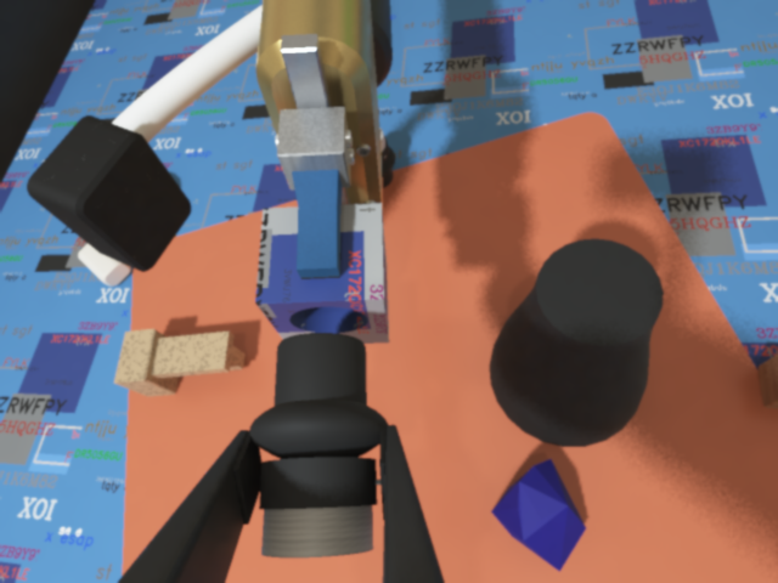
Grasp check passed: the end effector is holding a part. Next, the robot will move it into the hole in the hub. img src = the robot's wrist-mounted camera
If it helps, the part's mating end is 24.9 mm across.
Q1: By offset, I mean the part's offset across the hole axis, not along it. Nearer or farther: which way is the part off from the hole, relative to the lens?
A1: Nearer
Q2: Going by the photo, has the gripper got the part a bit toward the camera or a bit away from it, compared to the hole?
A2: A bit toward the camera, 15 mm.
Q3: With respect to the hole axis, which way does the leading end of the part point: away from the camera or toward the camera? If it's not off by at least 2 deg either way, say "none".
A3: none
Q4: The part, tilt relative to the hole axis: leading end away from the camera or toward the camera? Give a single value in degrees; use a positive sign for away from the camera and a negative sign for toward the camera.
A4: -1
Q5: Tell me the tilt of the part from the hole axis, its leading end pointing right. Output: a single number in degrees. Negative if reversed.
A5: 0
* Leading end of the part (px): (322, 345)
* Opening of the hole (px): (329, 321)
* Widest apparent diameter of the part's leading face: 84 px
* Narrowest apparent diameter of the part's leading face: 23 px
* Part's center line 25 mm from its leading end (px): (320, 436)
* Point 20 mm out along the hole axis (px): (328, 382)
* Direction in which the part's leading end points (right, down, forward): [-0.03, -0.93, 0.37]
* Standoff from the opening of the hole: 13 mm
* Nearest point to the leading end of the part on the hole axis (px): (328, 359)
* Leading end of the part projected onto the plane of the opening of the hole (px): (323, 303)
